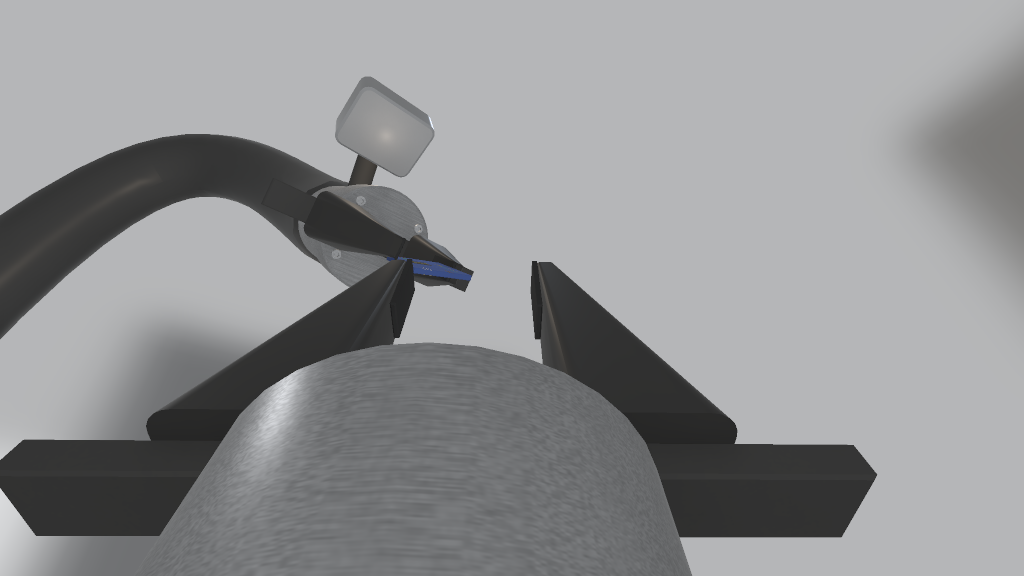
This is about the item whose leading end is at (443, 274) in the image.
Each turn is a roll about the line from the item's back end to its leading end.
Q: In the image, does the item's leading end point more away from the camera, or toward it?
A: toward
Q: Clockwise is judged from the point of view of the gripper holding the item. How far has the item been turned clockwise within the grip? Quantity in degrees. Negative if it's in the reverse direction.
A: +15
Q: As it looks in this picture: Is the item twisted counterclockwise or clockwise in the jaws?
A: counterclockwise
